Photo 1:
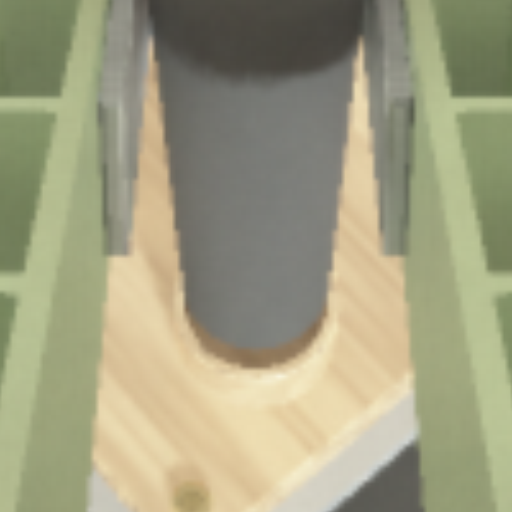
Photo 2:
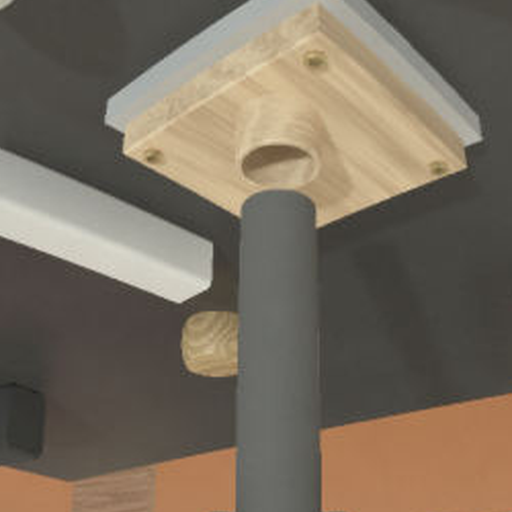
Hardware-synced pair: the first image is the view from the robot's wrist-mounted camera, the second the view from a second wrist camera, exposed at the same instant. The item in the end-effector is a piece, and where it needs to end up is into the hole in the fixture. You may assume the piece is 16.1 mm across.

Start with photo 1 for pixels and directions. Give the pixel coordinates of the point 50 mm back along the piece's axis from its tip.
(255, 106)

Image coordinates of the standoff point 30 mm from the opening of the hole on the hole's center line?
(256, 216)

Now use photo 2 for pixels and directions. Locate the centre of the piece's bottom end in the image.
(278, 210)

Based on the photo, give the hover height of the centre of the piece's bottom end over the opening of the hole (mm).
12.9 mm

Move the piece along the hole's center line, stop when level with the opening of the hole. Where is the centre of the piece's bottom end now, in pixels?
(278, 163)

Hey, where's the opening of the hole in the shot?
(278, 166)

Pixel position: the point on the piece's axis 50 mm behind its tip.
(278, 430)

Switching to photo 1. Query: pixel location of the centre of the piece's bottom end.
(255, 278)

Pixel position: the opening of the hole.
(256, 299)

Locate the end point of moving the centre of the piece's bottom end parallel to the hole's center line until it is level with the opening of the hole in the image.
(255, 311)

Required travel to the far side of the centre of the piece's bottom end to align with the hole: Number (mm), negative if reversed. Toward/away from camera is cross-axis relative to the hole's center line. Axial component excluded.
1.4

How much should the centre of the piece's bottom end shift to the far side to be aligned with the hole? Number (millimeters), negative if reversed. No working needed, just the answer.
1.4
